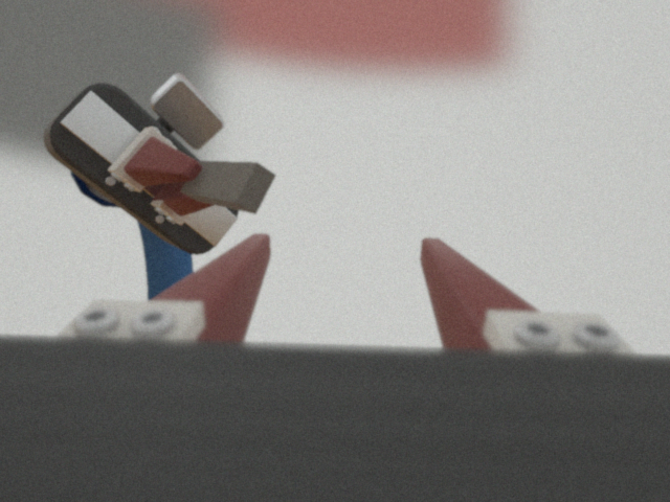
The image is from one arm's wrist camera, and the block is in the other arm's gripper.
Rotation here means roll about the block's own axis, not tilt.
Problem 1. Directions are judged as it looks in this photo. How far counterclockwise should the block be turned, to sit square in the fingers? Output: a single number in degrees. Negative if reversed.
-11.2
